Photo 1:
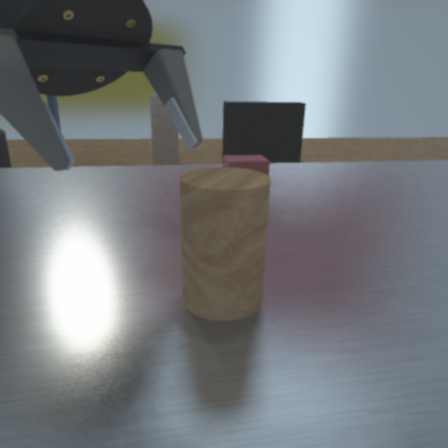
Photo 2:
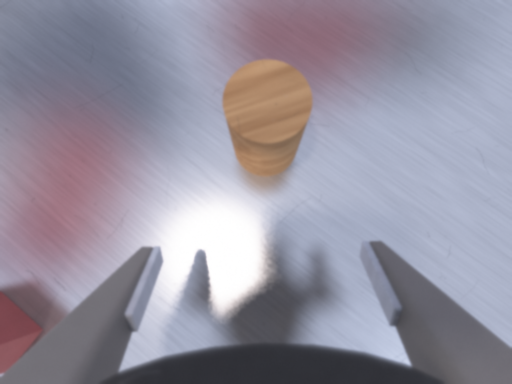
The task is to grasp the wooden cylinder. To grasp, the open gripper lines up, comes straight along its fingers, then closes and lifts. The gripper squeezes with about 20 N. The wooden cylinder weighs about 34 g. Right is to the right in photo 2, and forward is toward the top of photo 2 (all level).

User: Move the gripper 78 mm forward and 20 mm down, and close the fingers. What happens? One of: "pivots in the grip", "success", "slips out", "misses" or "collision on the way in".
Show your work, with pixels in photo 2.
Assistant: Open fingertips: [184, 84] and [336, 79]
Their height above the table: 36 mm
Way in: clear.
The fingers overlap it by 29 mm from their tips.
Width at the pads: 35 mm
Once gripped, the pads press on it head-on.
Weight: about 34 g
Center of mass: [266, 127]
The pads can hold that.
Answer: success
